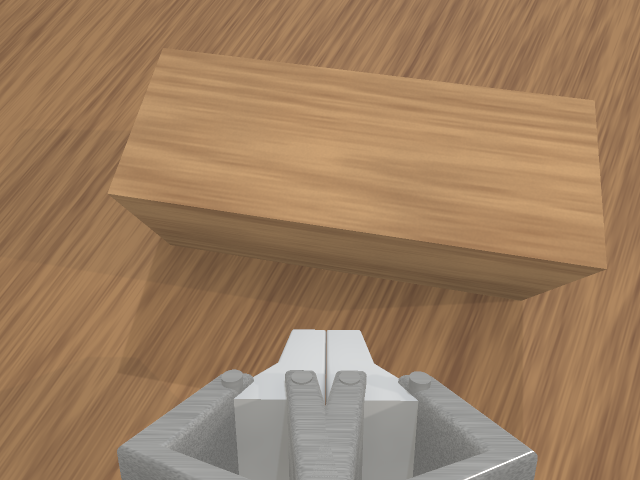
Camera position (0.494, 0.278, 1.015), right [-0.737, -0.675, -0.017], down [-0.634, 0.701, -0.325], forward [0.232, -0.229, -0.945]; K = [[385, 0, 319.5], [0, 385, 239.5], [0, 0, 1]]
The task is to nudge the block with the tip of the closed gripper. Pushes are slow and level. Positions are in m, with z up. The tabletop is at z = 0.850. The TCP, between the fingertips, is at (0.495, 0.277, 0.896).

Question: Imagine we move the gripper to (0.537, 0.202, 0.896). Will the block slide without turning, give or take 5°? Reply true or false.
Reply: false

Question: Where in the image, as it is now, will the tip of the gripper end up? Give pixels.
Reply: (378, 122)

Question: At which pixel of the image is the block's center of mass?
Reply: (353, 182)

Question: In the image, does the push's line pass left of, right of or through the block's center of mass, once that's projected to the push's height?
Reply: Right of it

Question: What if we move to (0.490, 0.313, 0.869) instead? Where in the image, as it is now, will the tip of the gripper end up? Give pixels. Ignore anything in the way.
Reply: (264, 461)

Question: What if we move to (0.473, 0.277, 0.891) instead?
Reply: (383, 419)

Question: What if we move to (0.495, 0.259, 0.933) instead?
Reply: (382, 295)
